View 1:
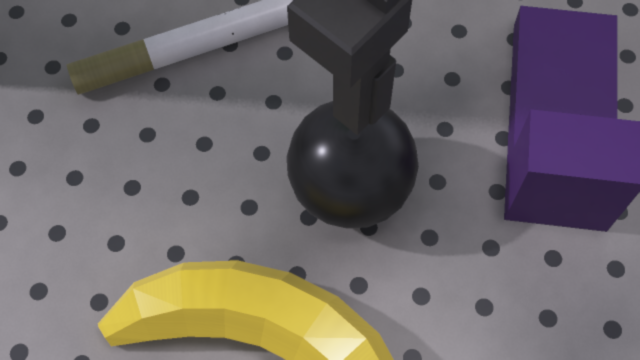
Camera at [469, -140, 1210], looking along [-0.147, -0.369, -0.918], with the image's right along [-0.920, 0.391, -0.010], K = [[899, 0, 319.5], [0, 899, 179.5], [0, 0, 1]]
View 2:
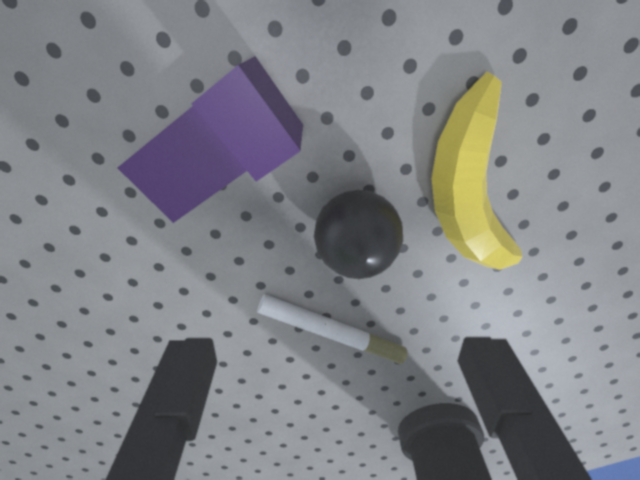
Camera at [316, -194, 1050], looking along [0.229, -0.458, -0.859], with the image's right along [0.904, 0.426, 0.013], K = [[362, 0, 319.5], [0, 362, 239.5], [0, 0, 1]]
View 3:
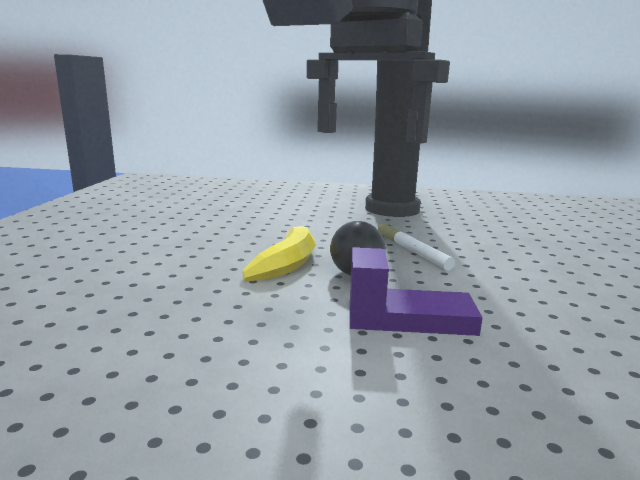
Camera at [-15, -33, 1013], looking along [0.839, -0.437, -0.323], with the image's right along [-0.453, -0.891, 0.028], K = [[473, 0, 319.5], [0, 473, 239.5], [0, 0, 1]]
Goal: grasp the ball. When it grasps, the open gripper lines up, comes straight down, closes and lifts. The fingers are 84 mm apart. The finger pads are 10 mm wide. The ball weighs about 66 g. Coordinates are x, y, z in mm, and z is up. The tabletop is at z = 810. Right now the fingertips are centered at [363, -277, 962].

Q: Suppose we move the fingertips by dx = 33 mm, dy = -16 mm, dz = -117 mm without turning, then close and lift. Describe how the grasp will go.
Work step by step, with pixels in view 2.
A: Open fingertips: [298, 243] and [425, 243]
Their height above the table: 35 mm
Way in: clear.
The fingers overlap it by 24 mm from their tips.
Width at the pads: 57 mm
Once gripped, the pads press on it about 10° from head-on.
Weight: about 66 g
Center of mass: [358, 234], 3 mm horizontally from the middle of where it's gripped
The pads can hold that.
Answer: It's held firmly, and lifts cleanly.

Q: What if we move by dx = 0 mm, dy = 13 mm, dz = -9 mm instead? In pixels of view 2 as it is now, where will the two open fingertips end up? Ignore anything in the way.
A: [233, 304] and [473, 304]

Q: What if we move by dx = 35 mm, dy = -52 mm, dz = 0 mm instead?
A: [259, 451] and [453, 449]

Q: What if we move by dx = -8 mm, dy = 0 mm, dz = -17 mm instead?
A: [206, 309] and [427, 308]
